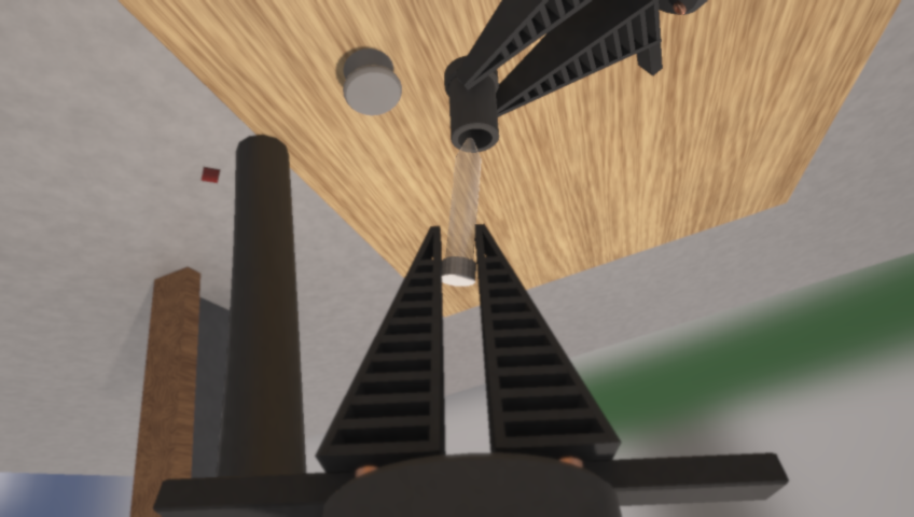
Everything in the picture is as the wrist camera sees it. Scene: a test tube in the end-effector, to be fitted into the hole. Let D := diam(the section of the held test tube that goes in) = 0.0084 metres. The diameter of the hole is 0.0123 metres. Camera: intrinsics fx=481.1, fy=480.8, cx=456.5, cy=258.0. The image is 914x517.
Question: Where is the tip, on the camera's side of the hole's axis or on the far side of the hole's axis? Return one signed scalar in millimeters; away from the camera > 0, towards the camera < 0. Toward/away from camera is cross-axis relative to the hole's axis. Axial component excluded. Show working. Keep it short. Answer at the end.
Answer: Tip at (470, 139), hole at (475, 139)
Gap along the axis ≈ 7.2 mm
Pushed straight in, it lands at (468, 121)
Its miss has a component of 17.9 px towards the camera
Scale that way ≈ 1.8 px/mm
Offset = 17.9 / 1.8 = 9.9 mm
=> -9.9
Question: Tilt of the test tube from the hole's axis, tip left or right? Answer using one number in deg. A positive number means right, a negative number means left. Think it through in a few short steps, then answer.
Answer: Tip at (470, 139)
30 mm back along its center line: (462, 221)
If it were straight, that would be at (475, 221)
The difference has a component of 12.4 px left
At about 3.27 px/mm, that's 12.4 / 3.27 = 3.8 mm
Its tail end leans asin(3.8 / 30) = 7° that way, so its tip points right
=> 7
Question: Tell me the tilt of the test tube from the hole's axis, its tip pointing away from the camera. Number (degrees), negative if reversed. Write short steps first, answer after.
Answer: If it were straight, the test tube would be seen about 54° from end-on
It's seen about 55° from end-on
Its tail end leans 55 - 54 = 1° away from the camera, so its tip points towards the camera
=> -1
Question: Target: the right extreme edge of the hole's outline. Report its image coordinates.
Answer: (492, 138)
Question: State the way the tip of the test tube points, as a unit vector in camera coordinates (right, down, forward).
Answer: [0.08, -0.93, 0.36]
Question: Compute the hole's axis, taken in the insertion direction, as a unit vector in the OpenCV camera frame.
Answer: [-0.04, -0.93, 0.37]
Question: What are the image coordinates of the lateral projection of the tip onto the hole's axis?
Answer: (476, 156)
